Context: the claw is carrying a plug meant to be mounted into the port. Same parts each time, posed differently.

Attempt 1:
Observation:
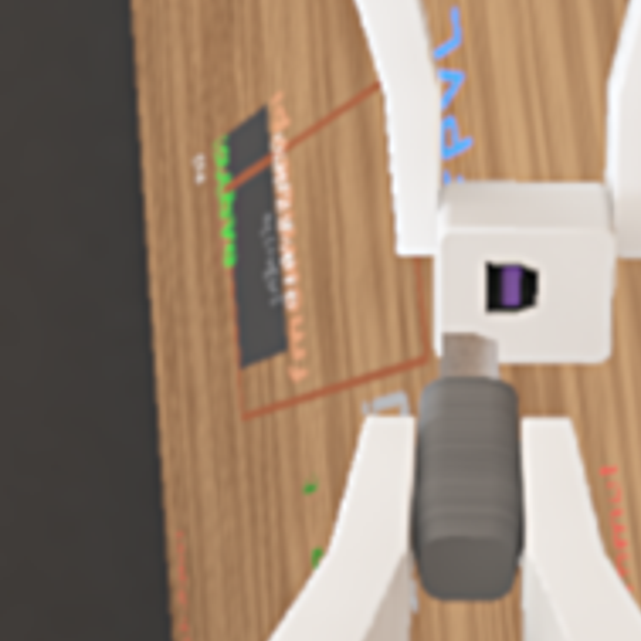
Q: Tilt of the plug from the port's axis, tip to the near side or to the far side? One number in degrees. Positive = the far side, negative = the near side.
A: 0.0
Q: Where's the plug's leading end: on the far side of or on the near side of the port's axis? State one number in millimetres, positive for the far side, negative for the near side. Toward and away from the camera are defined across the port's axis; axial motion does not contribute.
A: -2
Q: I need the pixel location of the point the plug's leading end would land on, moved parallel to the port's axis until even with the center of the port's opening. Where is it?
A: [470, 279]
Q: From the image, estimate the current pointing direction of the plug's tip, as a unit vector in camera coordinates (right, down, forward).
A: [0.01, -0.42, 0.91]
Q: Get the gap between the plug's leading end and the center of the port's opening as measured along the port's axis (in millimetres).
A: 22 mm

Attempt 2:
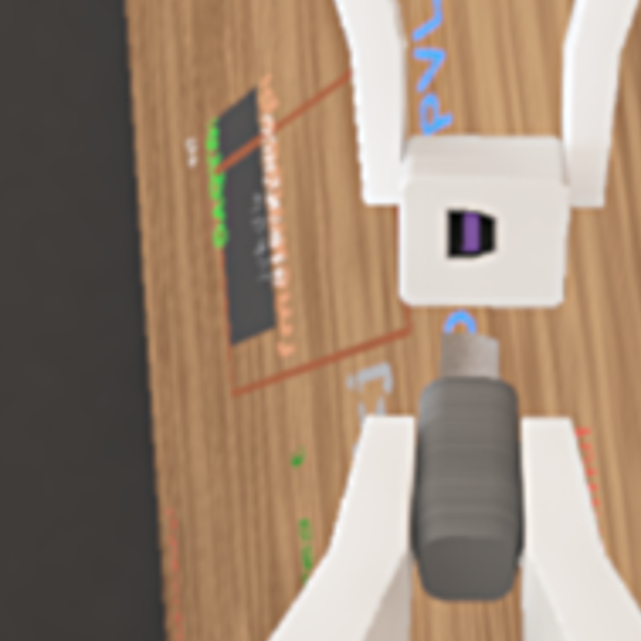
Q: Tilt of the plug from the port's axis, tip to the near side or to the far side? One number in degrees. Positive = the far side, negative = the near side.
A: 0.0
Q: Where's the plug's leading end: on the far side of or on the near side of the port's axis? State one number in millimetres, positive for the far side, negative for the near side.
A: 0
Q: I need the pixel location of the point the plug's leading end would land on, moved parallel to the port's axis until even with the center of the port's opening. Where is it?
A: [471, 234]
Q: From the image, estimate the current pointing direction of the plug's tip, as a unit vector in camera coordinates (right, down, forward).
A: [0.01, -0.42, 0.91]
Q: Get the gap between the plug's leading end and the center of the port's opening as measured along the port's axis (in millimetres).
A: 36 mm

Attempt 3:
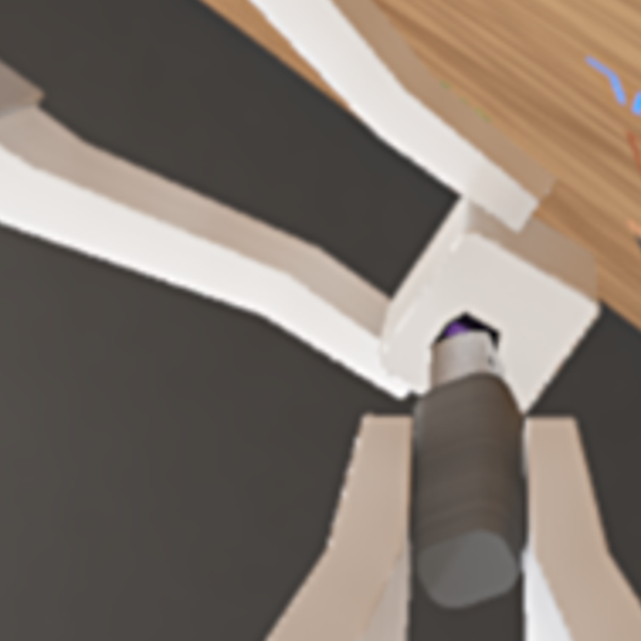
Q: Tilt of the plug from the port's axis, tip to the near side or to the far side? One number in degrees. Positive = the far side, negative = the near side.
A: -3.0
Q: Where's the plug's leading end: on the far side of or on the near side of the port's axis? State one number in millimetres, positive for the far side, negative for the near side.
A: -3
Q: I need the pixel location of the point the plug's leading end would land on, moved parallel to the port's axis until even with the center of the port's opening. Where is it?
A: [474, 319]
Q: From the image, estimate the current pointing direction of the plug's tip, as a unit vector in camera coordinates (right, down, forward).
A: [0.01, -0.42, 0.91]
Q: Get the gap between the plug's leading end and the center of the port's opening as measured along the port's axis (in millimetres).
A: 11 mm

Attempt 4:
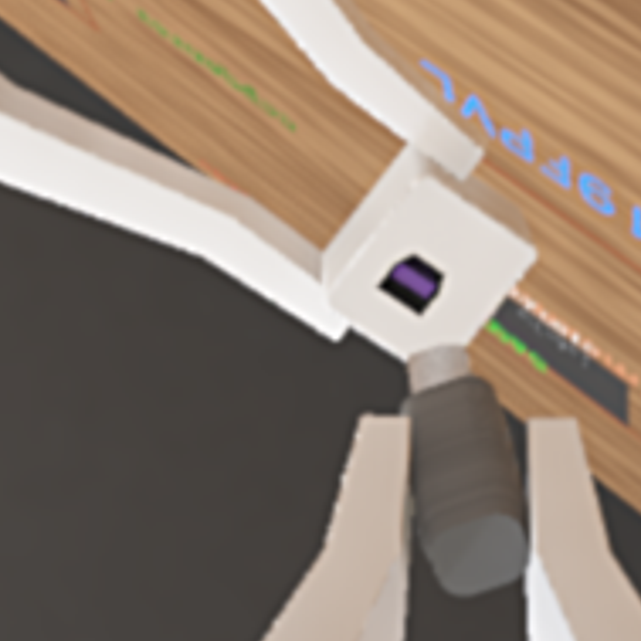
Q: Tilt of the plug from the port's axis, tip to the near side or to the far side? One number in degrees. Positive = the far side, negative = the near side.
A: 0.0
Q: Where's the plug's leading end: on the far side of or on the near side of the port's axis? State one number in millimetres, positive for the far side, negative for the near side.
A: 2
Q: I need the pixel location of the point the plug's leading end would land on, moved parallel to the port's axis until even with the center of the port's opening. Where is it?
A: [427, 292]
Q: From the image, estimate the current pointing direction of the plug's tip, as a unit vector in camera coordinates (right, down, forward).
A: [-0.11, -0.34, 0.93]
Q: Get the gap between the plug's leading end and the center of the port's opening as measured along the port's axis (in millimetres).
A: 25 mm

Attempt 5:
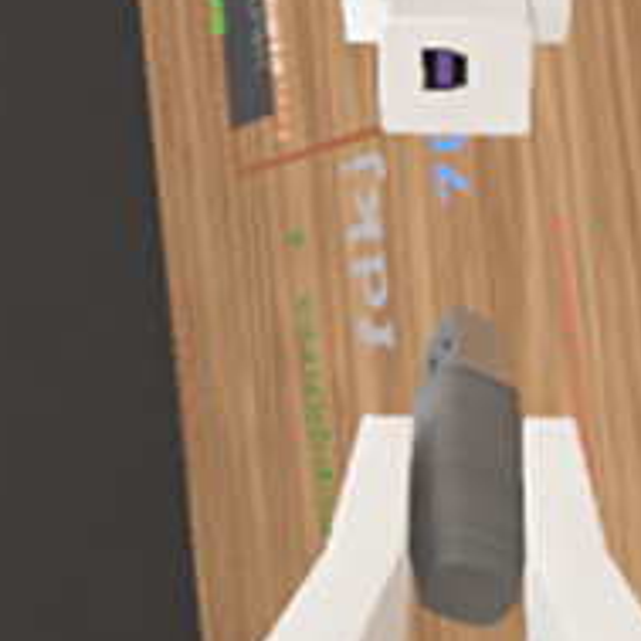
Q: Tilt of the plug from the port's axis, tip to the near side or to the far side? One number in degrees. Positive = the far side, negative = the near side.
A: -0.7
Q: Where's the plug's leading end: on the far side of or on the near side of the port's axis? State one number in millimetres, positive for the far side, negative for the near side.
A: 0
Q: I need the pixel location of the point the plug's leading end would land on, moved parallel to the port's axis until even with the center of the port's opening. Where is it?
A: [469, 70]
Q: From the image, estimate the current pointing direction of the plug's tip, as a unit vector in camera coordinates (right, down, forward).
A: [-0.01, -0.57, 0.82]
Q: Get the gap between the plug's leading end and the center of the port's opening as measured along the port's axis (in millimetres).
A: 69 mm

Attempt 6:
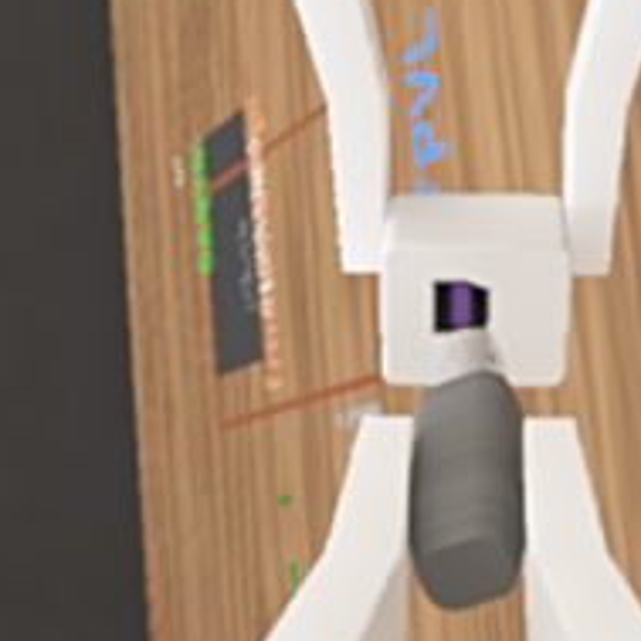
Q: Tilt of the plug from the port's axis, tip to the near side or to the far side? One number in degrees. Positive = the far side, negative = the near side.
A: -2.0
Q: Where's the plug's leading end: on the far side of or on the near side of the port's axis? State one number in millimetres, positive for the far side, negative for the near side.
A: 1
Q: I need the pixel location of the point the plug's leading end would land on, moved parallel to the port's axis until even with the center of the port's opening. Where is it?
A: [471, 313]
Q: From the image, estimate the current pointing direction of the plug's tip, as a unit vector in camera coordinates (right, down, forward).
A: [0.01, -0.45, 0.89]
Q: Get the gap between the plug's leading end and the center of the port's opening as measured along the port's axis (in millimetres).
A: 11 mm
